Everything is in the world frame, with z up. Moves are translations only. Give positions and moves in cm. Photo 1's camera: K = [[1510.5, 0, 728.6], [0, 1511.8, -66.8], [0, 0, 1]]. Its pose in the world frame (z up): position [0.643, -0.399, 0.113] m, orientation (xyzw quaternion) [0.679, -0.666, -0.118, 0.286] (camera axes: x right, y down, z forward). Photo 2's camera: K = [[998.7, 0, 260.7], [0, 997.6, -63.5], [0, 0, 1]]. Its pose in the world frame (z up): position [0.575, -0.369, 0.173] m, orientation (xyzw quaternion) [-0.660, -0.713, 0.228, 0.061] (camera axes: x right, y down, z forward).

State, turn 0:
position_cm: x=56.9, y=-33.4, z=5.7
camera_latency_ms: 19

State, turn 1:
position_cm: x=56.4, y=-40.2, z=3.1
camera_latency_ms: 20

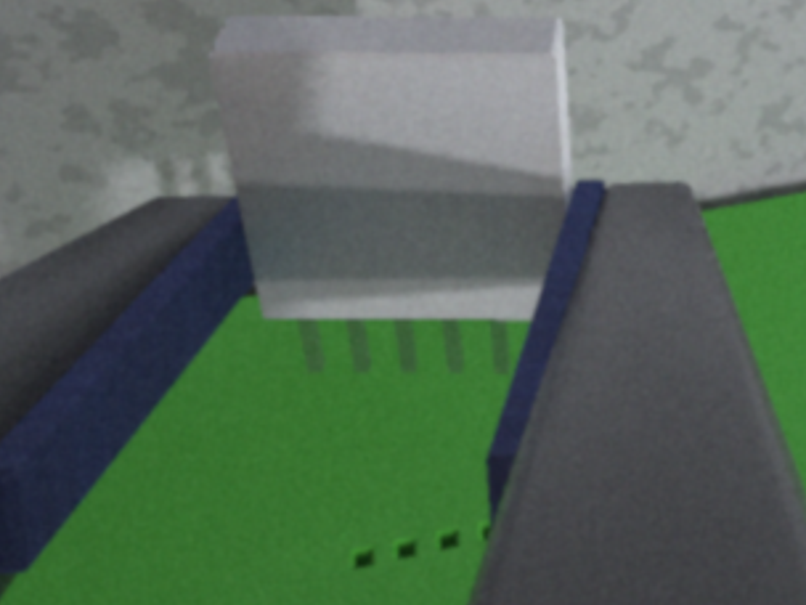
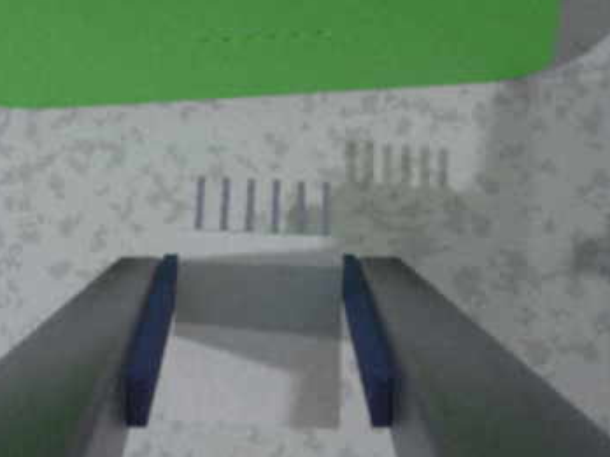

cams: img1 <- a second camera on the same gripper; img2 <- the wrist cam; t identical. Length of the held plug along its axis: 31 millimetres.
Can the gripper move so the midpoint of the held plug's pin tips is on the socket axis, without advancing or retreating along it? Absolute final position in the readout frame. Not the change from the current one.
x=56.4, y=-40.2, z=3.1
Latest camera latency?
20 ms
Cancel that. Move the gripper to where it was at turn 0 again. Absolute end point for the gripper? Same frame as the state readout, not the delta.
x=56.9, y=-33.4, z=5.7
